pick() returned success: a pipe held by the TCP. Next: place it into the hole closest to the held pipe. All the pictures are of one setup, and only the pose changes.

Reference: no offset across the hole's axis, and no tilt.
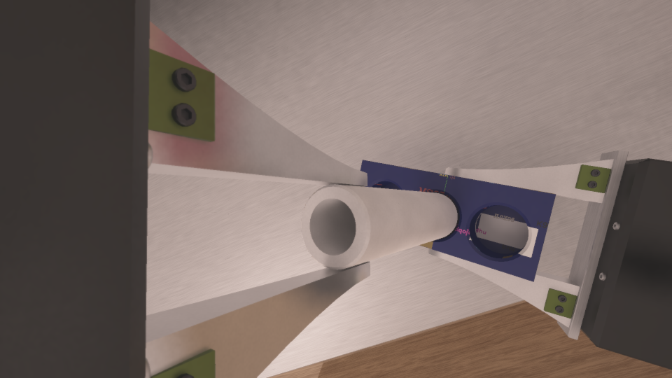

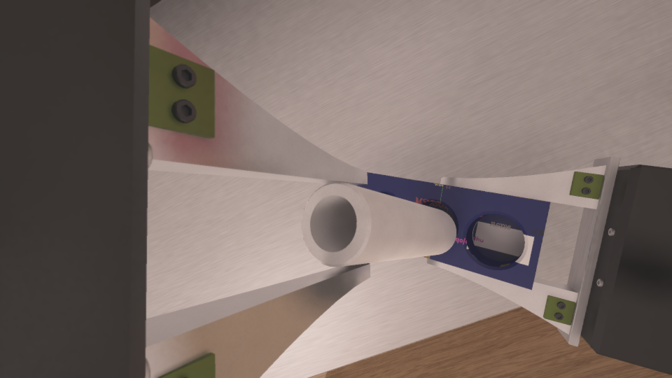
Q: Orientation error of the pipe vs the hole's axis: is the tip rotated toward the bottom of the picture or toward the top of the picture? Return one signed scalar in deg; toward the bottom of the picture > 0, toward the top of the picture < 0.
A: 5
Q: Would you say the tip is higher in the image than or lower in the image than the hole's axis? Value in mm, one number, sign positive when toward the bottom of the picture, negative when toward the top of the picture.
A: 5.0
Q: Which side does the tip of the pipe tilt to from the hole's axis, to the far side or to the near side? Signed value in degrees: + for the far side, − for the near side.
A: 2
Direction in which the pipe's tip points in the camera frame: [0.56, 0.14, 0.82]
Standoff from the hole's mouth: 2.0 mm

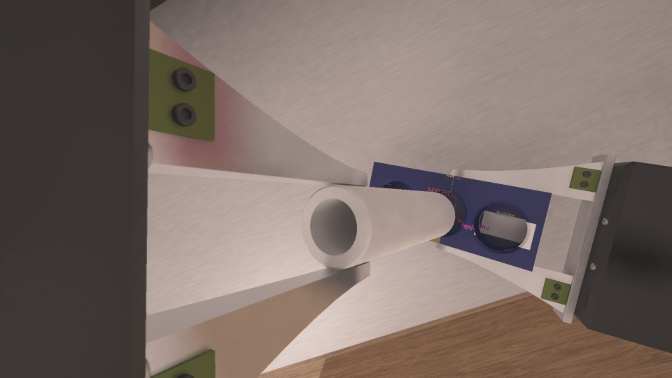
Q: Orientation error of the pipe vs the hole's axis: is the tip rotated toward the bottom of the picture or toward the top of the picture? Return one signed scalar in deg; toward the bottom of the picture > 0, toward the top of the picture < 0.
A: 0
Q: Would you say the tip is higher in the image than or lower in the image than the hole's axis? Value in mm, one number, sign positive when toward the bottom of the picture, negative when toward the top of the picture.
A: 0.7
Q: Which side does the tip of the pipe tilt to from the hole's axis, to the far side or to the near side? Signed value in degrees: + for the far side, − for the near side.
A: 0
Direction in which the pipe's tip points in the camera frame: [0.56, 0.03, 0.83]
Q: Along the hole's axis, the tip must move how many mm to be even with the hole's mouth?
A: Can't tell exactly from this far: about 22 to 51 mm. A closer look would help.

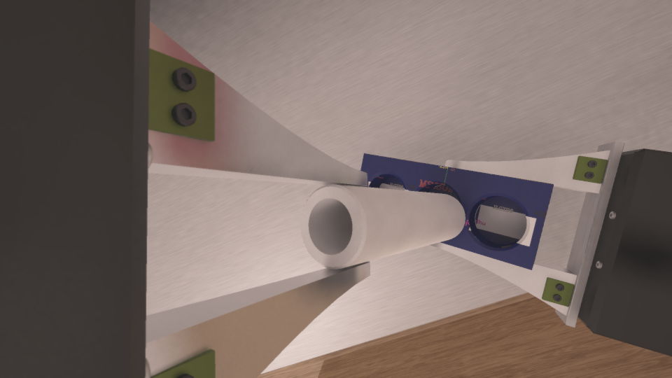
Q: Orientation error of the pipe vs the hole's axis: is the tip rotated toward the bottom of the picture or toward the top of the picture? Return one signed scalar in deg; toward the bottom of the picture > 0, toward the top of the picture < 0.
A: 1
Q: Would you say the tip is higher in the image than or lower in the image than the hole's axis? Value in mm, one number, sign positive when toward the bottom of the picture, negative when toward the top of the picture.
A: 8.2
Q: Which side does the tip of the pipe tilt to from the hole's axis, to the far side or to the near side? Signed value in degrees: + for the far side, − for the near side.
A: -3
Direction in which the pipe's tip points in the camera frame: [0.61, 0.04, 0.79]
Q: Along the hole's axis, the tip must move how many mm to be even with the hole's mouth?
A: Can't tell exactly from this far: about 0 to 27 mm. A closer look would help.

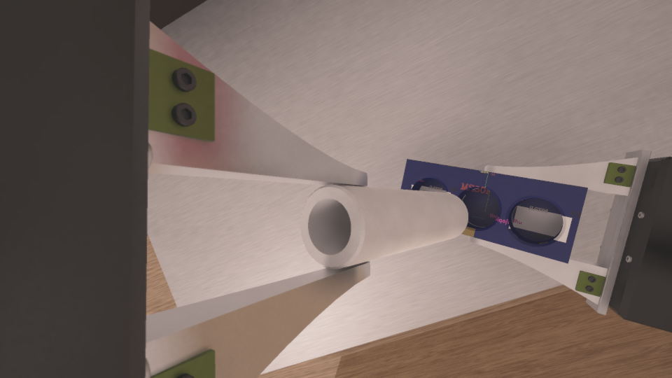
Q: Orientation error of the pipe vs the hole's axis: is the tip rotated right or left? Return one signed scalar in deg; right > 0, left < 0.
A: 3
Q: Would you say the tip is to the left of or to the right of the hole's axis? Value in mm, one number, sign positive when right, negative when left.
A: -11.0
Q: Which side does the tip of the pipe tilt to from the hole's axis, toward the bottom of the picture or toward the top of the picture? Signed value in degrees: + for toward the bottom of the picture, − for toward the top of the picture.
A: 0
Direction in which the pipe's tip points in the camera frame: [0.63, 0.03, 0.78]
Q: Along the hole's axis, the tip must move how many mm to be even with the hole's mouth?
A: Can't tell exactly when looking along the axis: about 49 to 81 mm. A side view would settle it.

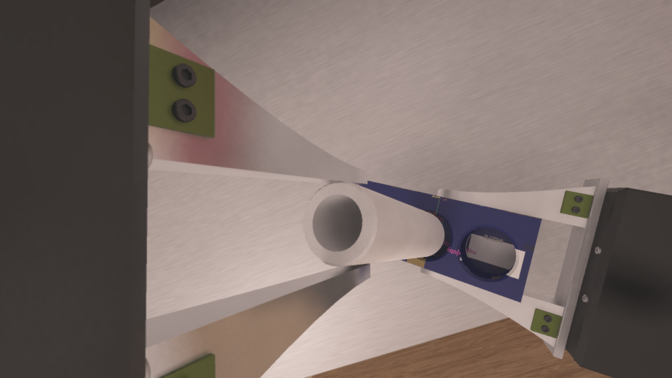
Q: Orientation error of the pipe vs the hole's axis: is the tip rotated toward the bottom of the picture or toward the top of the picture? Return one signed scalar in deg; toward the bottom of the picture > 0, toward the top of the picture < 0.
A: 4
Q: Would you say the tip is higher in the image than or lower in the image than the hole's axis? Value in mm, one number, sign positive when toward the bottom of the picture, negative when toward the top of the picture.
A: -1.9
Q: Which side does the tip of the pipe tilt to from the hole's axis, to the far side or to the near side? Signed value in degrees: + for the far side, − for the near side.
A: 5
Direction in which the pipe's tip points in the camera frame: [0.49, 0.16, 0.86]
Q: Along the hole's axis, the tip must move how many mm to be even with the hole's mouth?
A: Can't tell exactly from this far: about 2 to 29 mm. A closer look would help.

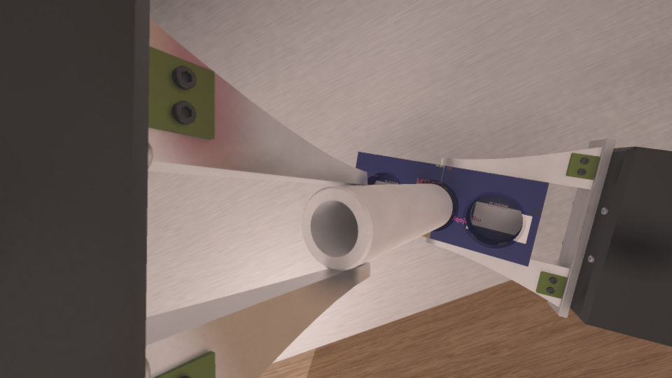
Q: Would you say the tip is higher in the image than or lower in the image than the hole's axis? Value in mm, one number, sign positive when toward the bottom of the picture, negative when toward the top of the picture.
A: 0.1
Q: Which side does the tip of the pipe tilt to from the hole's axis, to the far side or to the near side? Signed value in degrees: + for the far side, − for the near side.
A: -1
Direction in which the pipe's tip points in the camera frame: [0.54, -0.02, 0.84]
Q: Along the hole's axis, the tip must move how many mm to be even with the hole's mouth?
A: Can't tell exactly from this far: about 0 to 27 mm. A closer look would help.

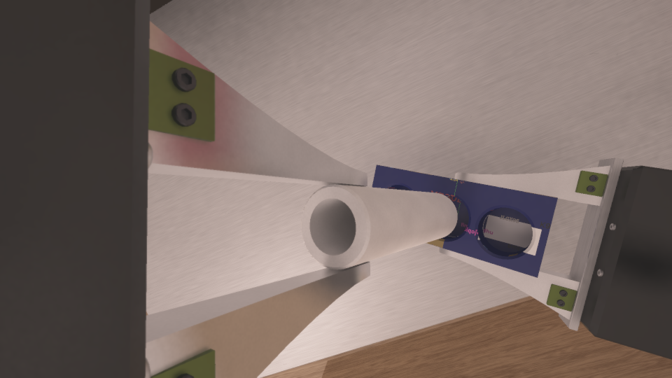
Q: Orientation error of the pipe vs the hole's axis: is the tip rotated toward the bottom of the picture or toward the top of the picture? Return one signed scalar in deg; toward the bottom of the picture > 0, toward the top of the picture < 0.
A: 0
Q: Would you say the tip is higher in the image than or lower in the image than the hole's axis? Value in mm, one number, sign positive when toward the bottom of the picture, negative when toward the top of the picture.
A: -2.2
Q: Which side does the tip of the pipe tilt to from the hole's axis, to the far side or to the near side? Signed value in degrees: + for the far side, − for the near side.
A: 0
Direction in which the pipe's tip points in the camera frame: [0.57, 0.04, 0.82]
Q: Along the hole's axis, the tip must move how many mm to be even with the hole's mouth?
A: Can't tell exactly from this far: about 20 to 49 mm. A closer look would help.
